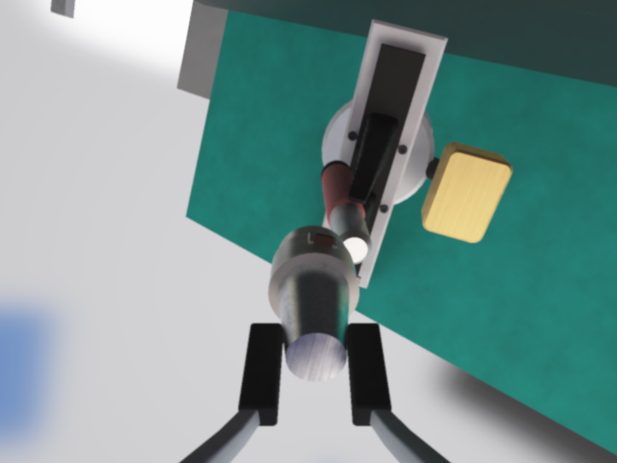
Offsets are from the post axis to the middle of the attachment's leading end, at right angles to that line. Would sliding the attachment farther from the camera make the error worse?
No
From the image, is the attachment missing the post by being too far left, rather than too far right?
Yes
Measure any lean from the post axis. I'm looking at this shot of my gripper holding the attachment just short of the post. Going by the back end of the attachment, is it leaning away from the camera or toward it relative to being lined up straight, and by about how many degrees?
Toward the camera, 2°
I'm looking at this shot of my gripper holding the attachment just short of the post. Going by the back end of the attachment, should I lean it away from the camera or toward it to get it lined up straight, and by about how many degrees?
Away from the camera, 2°
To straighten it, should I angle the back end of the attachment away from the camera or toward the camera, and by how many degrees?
Away from the camera, 2 degrees
